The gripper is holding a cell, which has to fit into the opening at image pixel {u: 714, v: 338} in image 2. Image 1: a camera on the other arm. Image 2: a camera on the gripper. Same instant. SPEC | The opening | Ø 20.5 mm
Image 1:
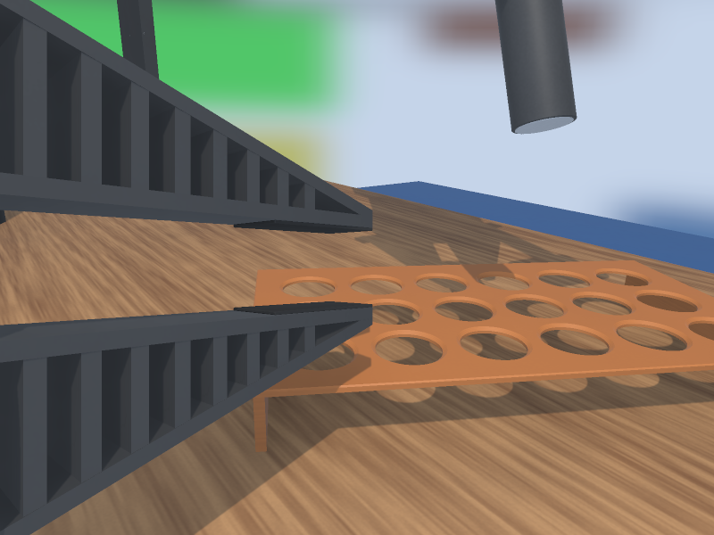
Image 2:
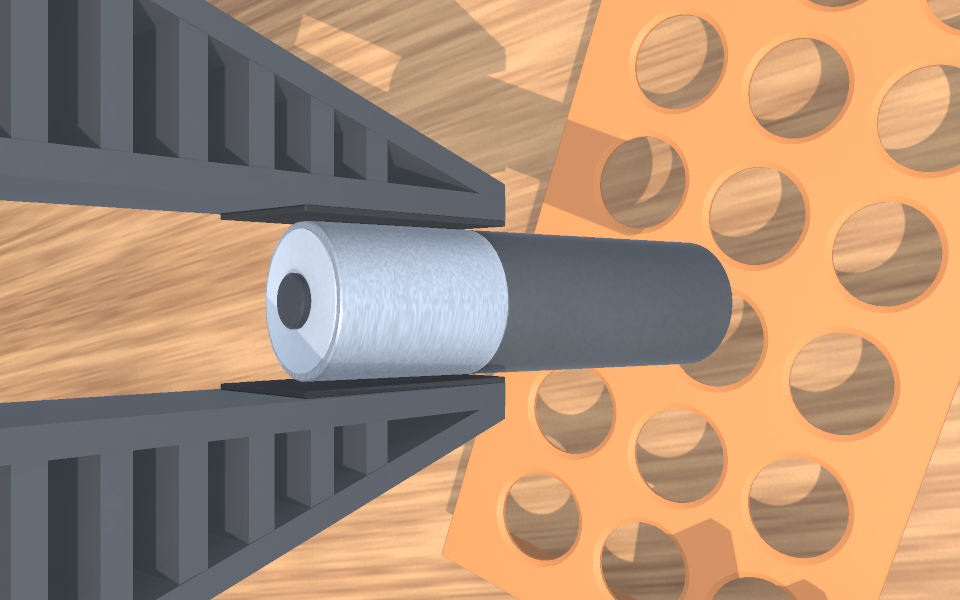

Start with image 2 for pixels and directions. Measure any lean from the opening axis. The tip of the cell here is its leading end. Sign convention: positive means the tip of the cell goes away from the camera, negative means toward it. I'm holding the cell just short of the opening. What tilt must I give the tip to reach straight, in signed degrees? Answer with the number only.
20

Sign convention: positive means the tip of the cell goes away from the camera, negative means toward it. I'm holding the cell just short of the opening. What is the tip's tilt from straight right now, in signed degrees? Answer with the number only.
-20

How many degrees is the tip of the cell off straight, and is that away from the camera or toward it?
20°, toward the camera

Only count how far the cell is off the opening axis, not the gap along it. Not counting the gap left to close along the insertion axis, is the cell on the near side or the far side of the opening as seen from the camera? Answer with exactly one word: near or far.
near

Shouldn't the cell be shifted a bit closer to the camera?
No

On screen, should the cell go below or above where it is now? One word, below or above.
below

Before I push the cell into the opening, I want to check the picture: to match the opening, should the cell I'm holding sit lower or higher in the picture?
lower
